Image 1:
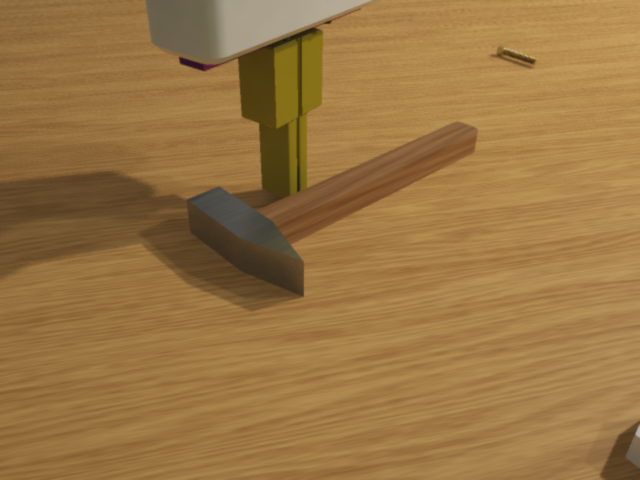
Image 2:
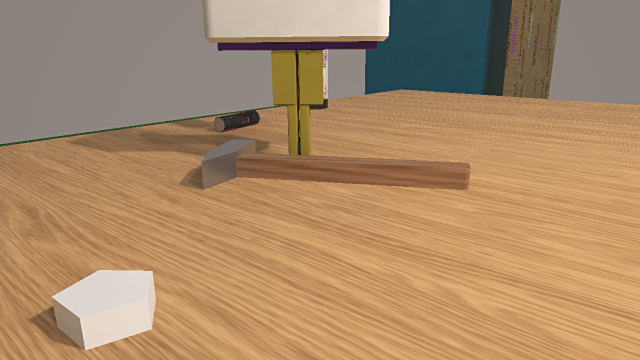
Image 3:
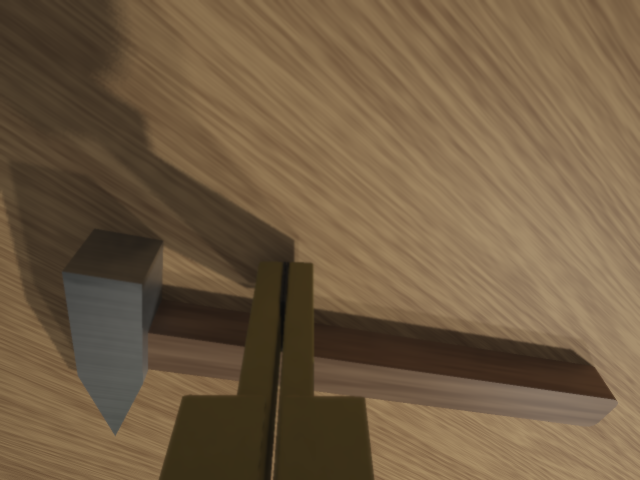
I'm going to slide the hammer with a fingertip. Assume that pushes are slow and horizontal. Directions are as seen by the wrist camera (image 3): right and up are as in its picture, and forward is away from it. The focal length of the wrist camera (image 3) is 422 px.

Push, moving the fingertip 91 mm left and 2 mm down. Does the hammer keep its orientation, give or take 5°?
No
